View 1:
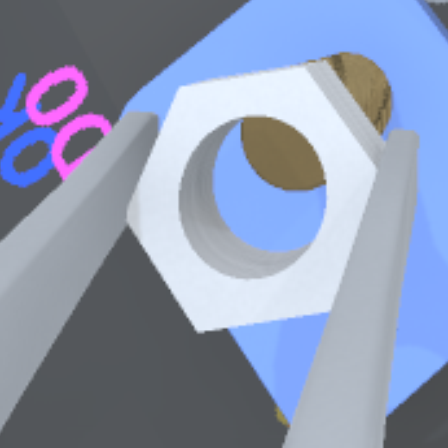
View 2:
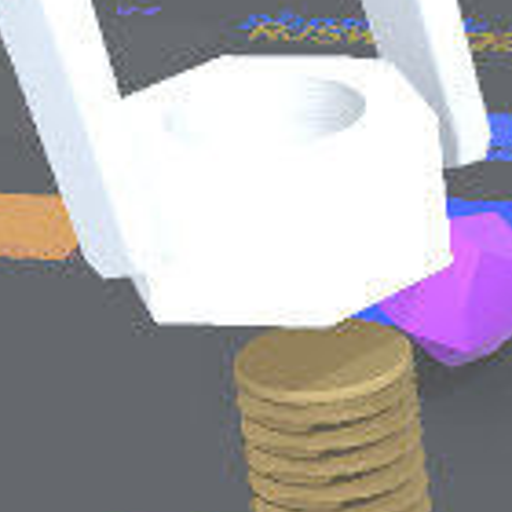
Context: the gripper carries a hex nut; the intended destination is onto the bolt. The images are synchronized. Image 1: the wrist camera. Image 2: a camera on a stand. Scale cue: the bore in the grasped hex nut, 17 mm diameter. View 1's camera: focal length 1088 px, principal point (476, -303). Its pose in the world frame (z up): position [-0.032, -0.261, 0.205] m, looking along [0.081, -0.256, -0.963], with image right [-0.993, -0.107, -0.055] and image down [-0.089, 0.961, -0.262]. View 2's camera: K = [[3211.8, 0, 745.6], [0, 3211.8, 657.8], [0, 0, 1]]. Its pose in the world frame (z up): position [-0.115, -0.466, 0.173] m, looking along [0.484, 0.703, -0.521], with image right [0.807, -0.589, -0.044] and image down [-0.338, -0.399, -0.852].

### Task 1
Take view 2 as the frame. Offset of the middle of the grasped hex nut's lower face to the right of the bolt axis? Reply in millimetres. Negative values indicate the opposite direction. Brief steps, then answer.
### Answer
Leading end at (284, 261), bolt at (322, 353)
Gap along the axis ≈ 7.0 mm
Pushed straight on, it lands at (293, 335)
Its miss has a component of 26.0 px to the left
Scale that way ≈ 11.66 px/mm
Offset = 26.0 / 11.66 = 2.2 mm
So: -2.2
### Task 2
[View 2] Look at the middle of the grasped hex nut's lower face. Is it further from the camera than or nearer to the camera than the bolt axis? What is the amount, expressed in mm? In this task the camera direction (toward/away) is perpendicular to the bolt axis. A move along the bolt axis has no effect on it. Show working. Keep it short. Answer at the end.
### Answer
View 2: leading end at (284, 261), bolt at (322, 353)
View 1: leading end at (280, 176), bolt at (297, 128)
Let g be the gap along the axis, d the offset away from view 2's camera, and s the offset to the right in view 2
s ≈ -2.2 mm
In view 2 it looks 8.1 mm out along the axis: 0.9 g + 0.43 d = 8.1
In view 1 it looks 4.2 mm out along the axis: 0.23 g + 0.84 d + 0.48 s = 4.2
Solving: g = 6.9 mm, d = 4.4 mm
So: 4.4 mm further
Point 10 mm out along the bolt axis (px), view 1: (279, 138)
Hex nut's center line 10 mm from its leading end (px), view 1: (260, 190)
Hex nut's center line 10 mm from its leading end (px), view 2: (269, 153)
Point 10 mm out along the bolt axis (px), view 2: (308, 246)
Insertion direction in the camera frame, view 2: [0.04, 0.85, 0.52]
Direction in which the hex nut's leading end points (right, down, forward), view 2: [0.04, 0.85, 0.52]
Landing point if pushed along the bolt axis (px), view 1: (292, 168)
